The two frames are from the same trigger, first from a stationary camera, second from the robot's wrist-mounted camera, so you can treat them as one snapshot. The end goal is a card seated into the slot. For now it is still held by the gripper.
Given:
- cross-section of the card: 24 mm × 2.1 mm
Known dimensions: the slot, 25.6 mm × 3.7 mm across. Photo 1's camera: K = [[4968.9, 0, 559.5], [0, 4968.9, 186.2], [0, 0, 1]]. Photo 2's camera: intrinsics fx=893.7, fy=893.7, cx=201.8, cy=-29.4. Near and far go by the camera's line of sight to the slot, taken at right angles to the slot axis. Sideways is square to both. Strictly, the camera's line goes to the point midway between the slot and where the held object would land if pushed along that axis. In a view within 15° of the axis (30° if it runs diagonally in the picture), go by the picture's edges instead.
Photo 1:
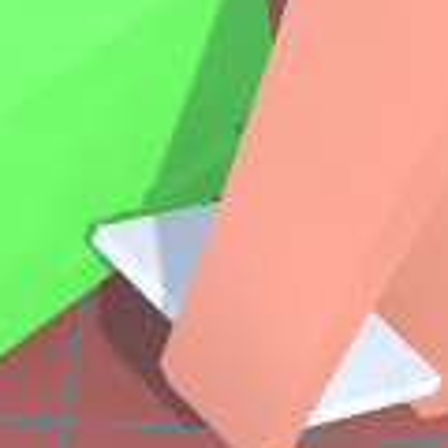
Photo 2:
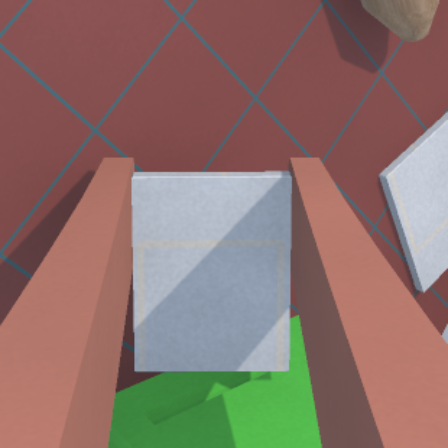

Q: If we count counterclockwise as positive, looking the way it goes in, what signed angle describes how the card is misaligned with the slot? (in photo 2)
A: -35.9°

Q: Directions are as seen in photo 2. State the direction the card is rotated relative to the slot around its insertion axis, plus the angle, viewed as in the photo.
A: clockwise, 35.9°

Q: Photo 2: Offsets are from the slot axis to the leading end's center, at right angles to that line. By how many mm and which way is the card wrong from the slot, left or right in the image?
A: 0.8 mm left

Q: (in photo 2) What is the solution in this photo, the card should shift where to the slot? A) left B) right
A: B

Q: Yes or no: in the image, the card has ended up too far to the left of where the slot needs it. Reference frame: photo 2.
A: Yes
